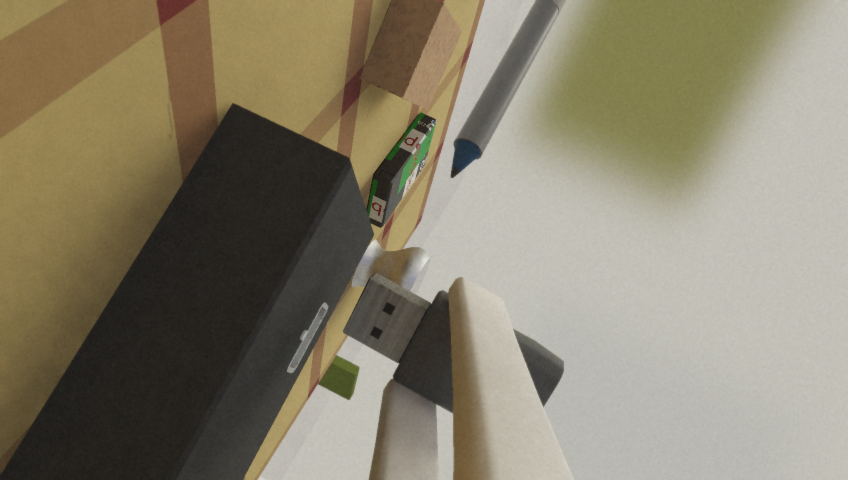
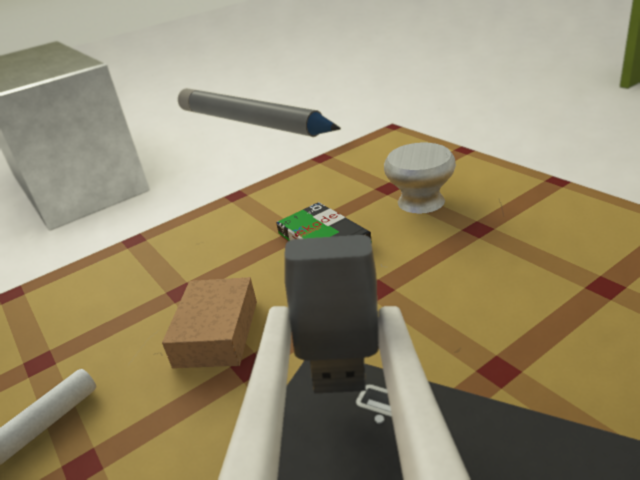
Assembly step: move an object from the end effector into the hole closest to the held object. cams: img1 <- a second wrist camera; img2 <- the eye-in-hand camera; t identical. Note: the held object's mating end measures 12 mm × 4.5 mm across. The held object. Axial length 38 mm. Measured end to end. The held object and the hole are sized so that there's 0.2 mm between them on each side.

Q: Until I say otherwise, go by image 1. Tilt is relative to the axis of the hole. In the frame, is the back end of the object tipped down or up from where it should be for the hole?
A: down

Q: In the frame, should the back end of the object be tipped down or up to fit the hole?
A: up

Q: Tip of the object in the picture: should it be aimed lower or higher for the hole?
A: lower

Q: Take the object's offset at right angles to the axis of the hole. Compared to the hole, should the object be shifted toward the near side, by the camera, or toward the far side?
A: Toward the far side, 3.7 mm.

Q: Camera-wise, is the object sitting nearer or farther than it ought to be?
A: nearer

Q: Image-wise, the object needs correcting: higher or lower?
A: Lower

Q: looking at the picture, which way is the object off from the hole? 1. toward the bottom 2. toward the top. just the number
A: 2

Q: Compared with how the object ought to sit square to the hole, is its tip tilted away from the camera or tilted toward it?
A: Toward it
